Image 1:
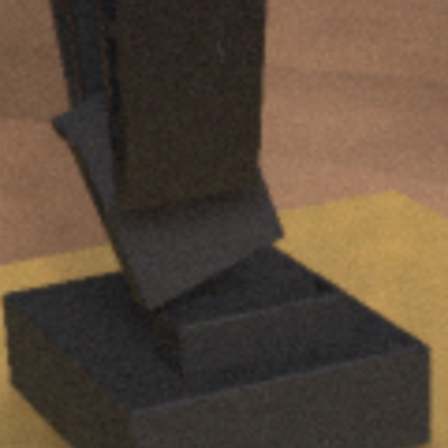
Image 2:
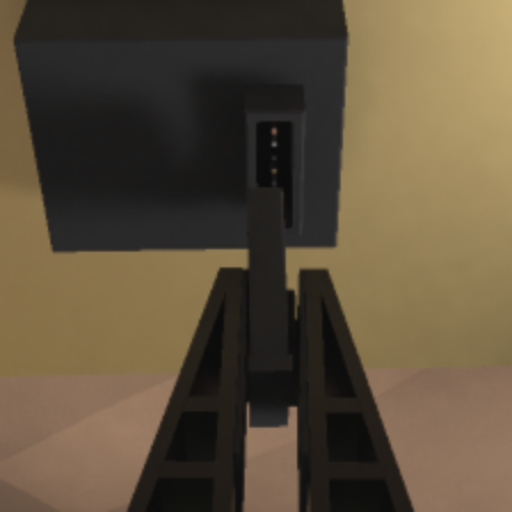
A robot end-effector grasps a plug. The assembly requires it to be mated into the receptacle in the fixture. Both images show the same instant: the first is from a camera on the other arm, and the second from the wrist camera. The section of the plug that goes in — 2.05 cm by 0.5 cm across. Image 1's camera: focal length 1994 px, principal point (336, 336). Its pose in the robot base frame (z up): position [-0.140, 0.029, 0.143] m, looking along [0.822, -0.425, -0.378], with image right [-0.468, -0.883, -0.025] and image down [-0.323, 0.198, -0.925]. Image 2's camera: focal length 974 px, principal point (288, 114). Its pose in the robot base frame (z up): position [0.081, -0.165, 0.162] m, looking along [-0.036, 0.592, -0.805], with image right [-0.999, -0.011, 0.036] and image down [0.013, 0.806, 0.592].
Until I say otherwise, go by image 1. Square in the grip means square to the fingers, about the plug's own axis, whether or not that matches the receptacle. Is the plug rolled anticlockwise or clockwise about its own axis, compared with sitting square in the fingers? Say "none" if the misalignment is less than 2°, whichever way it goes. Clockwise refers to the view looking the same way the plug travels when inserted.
none
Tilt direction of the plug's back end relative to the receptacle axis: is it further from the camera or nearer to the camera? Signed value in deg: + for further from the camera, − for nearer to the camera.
-8
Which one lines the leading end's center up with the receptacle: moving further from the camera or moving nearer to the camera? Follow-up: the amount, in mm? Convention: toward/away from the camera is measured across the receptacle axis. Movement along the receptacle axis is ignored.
Further, 0.5 mm
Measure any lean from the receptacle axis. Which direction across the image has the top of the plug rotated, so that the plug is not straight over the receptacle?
Left
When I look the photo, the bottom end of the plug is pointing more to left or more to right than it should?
right
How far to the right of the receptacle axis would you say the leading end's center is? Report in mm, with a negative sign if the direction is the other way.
-5.1
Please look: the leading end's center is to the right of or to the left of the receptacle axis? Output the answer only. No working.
Left
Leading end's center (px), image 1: (210, 269)
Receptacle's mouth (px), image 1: (252, 299)
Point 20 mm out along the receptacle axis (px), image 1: (245, 149)
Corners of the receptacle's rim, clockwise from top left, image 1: (168, 308), (314, 277), (333, 290), (186, 321)
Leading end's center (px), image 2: (264, 222)
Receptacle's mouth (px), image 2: (274, 177)
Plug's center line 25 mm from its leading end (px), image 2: (268, 387)
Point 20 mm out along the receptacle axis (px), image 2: (278, 274)
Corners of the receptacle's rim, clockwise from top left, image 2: (255, 121), (293, 120), (292, 228), (257, 229)
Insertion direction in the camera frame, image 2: [-0.04, -0.59, 0.81]
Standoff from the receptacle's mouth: 4.6 mm
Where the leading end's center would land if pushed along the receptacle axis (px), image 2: (263, 202)
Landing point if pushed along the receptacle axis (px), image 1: (212, 302)
